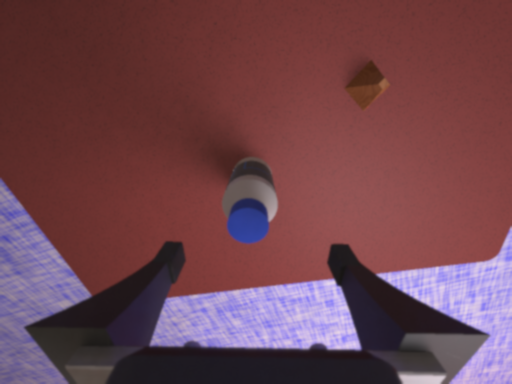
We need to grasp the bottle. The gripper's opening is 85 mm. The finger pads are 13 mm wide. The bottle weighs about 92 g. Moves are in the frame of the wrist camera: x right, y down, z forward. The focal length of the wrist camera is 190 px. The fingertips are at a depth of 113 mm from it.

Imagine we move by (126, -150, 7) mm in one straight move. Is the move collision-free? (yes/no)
yes
